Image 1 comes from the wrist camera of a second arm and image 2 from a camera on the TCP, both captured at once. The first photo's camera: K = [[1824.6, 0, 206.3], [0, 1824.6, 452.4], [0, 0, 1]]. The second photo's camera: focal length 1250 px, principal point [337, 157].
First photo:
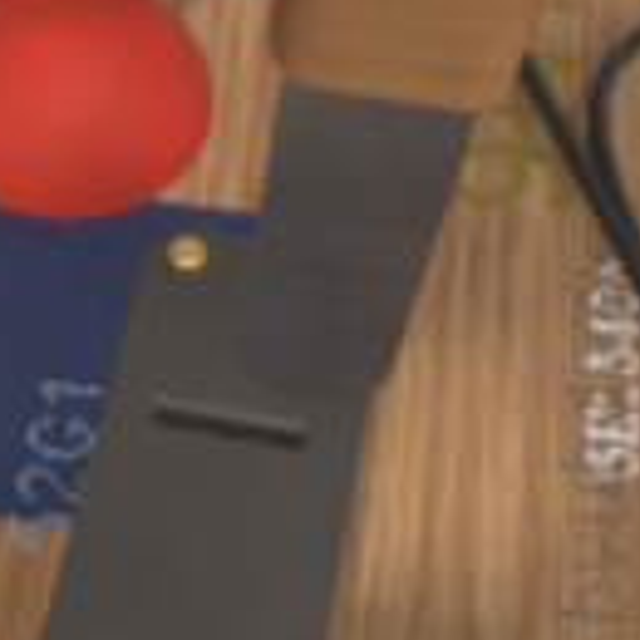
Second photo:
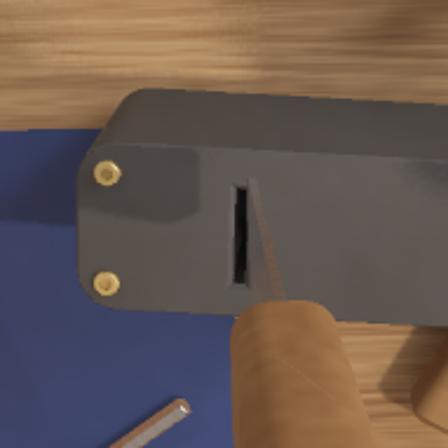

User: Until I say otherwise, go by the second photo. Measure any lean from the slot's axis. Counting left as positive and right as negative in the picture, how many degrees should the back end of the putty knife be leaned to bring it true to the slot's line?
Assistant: 7°
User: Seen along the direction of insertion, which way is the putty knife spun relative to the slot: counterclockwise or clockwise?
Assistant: It's spun counterclockwise.
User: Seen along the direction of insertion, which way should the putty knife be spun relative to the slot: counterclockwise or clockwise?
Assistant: It should be spun clockwise.
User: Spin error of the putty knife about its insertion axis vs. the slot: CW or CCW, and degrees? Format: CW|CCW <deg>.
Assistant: CCW 3
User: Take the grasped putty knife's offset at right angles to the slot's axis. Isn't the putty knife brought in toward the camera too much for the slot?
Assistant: Yes
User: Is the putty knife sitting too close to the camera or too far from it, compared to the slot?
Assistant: Too close
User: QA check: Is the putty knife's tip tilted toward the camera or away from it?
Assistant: The tip is tilted 4° away from the camera.
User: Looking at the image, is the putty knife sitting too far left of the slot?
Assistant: No
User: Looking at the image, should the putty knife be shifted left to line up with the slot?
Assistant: Yes
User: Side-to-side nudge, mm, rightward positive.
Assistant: -0.8 mm
